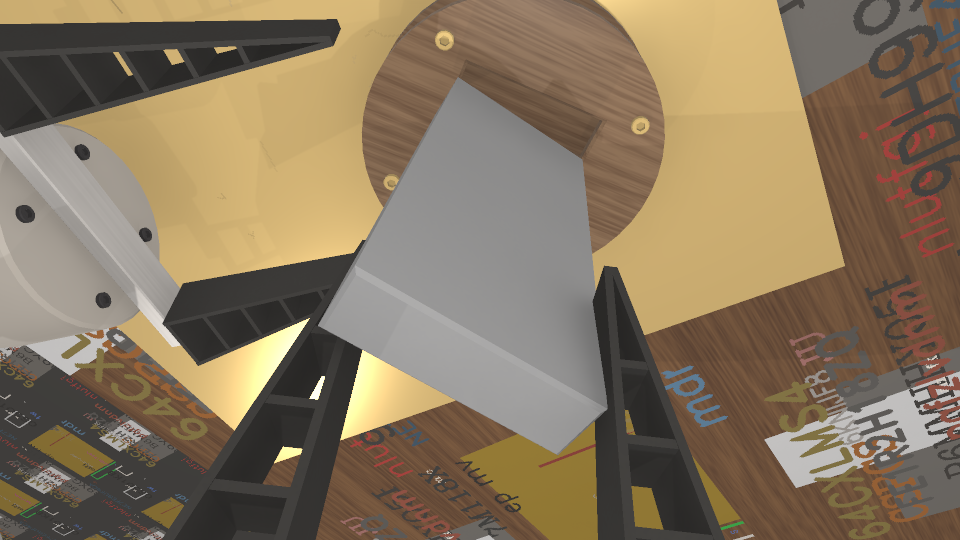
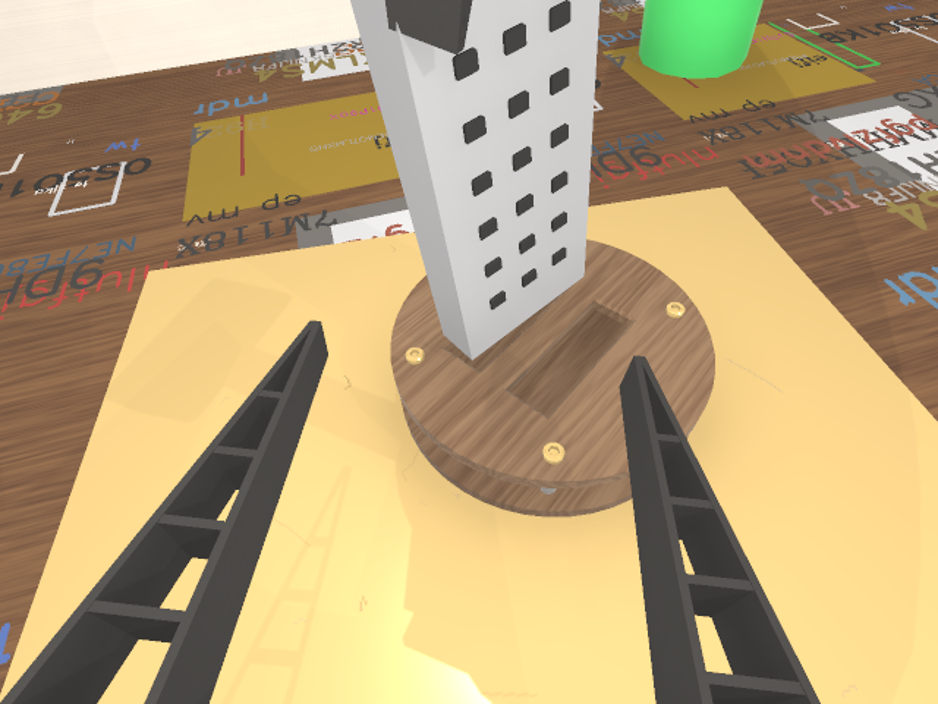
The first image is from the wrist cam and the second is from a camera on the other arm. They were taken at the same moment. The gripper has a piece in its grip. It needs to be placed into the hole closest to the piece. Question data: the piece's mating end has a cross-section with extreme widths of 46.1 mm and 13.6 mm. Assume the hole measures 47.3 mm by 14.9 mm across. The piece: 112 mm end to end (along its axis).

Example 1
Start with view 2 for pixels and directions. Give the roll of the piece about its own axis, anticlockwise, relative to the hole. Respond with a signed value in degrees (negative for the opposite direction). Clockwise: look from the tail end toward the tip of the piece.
-9
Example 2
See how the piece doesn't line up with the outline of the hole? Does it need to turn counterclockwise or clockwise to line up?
counterclockwise
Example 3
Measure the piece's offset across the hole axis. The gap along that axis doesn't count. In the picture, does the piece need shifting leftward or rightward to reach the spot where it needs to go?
It needs shifting leftward.
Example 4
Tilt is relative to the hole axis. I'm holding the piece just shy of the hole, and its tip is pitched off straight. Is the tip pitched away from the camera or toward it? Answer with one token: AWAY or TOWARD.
AWAY
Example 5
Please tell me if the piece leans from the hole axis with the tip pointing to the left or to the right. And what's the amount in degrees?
right, 5 deg
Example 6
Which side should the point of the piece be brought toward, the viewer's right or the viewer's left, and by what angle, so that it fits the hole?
The viewer's left, 5°
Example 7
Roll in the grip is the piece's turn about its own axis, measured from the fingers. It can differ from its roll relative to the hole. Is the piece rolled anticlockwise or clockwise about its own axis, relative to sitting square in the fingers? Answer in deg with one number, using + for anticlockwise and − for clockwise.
-27
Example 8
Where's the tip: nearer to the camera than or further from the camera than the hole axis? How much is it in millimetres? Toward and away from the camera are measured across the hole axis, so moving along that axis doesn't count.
nearer, 6.0 mm
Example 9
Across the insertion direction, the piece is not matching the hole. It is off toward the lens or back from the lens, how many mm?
Toward the lens, 6.0 mm.
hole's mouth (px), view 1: [526, 114]
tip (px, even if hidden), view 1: [509, 136]
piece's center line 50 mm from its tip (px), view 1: [496, 203]
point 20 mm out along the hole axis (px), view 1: [527, 139]
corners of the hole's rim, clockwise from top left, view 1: [467, 63], [602, 122], [581, 160], [450, 106]
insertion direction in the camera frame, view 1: [0.05, -0.58, 0.81]
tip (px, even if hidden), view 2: [515, 306]
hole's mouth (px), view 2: [509, 314]
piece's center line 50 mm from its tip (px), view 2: [501, 160]
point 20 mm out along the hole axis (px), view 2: [510, 268]
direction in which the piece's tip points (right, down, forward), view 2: [0.14, 0.61, 0.78]
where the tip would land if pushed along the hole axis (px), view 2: [514, 328]
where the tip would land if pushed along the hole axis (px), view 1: [510, 123]
